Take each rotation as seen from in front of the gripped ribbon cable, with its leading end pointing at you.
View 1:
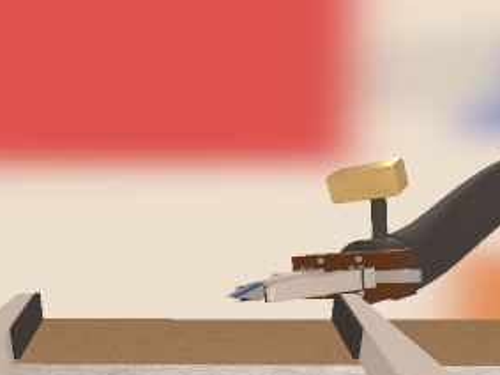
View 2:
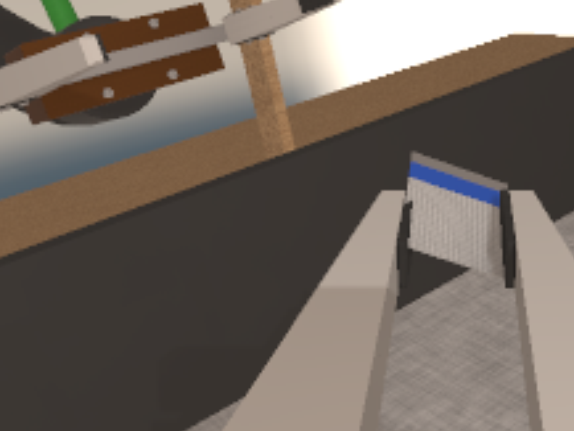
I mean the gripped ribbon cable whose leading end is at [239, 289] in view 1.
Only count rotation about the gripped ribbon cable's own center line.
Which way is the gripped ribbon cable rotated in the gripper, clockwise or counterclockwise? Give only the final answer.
Counterclockwise
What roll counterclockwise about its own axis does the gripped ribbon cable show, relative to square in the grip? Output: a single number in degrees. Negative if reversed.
23
